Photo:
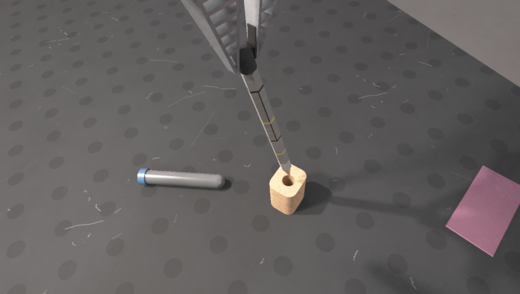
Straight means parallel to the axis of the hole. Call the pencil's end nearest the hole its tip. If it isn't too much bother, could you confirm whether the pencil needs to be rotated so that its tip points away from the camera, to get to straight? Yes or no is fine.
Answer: No
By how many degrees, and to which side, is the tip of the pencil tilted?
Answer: 10° to the right
